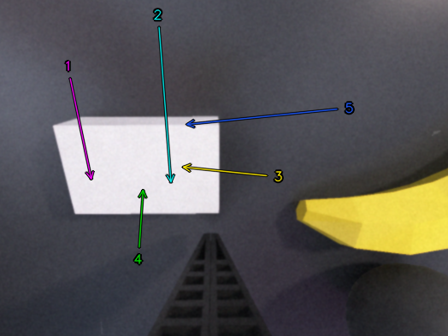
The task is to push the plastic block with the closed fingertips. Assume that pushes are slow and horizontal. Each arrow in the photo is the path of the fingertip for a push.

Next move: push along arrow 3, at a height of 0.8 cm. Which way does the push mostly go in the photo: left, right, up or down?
left

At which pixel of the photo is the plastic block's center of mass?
(148, 163)

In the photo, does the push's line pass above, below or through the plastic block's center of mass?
Through it

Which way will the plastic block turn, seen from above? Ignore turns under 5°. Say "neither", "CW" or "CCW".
neither
